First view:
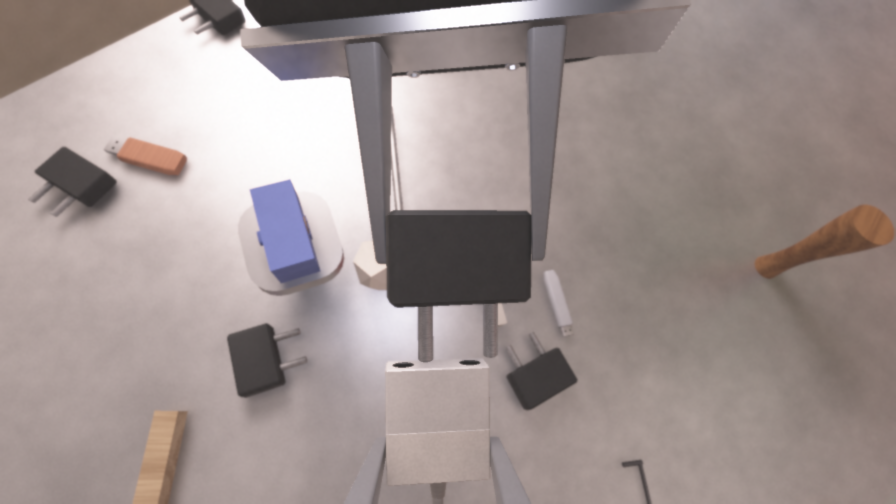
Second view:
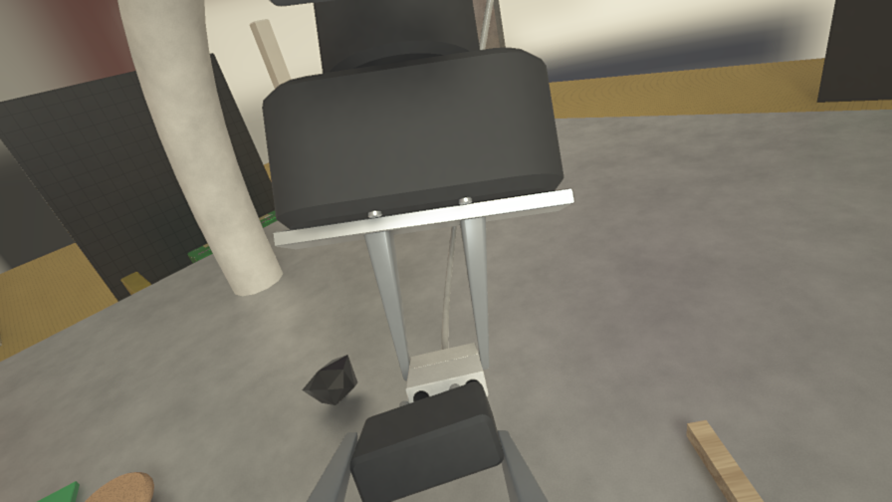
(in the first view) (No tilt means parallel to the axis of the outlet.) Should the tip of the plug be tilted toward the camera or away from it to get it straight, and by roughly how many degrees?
Toward the camera, 2.8°

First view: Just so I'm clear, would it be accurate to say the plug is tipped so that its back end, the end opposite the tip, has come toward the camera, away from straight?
Yes

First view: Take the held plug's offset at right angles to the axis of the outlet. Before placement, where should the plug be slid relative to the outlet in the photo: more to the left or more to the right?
It should be slid more to the left.

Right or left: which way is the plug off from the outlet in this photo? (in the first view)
It's off to the right.
